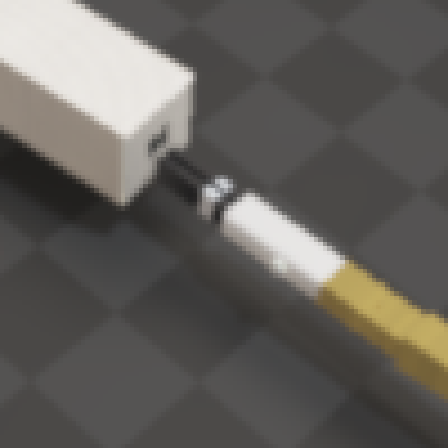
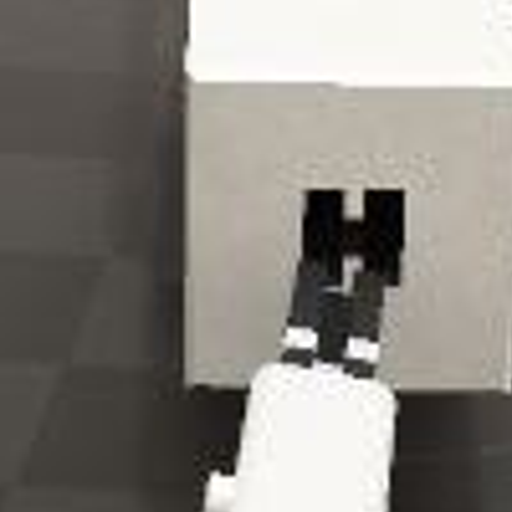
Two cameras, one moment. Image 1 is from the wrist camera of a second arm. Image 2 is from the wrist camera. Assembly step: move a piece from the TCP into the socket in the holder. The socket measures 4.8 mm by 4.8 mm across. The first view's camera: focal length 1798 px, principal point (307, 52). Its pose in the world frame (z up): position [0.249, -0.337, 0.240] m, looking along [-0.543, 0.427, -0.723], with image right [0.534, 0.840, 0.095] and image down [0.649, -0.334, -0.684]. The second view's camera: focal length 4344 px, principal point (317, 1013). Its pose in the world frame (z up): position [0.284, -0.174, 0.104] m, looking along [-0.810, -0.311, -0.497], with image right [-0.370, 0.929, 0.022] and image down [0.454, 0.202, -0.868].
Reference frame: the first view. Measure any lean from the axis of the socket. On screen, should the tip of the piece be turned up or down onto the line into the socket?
down
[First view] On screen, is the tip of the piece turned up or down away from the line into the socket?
up
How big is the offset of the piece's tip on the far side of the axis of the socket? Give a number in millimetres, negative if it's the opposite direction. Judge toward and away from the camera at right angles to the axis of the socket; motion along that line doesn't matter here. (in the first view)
2
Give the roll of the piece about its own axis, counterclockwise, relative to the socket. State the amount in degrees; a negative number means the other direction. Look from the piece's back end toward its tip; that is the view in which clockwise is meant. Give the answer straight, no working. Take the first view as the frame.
-9
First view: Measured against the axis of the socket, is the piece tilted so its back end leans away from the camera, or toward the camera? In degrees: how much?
Toward, 2 degrees
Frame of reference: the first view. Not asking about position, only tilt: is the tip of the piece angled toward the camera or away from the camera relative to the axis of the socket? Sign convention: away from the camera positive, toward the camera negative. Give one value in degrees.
2
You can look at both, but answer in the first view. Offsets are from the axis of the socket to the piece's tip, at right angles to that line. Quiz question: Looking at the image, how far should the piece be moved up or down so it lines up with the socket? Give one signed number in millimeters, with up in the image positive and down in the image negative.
+2 mm
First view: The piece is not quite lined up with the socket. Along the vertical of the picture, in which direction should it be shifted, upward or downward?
Upward
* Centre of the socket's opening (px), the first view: (158, 140)
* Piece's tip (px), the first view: (162, 160)
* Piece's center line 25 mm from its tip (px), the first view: (290, 251)
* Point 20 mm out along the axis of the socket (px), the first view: (265, 207)
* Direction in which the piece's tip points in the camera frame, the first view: [-0.77, -0.51, 0.37]
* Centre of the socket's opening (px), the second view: (353, 238)
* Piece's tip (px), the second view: (335, 303)
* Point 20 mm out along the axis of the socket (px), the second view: (361, 395)
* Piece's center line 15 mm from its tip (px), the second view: (318, 423)
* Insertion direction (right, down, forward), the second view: [-0.01, -0.50, 0.87]
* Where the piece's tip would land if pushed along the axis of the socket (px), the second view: (334, 292)
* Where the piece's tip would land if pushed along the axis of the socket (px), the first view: (154, 155)
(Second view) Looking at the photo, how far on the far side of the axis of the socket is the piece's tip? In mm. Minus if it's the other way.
3
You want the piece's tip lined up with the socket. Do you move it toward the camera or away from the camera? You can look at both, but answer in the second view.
Toward
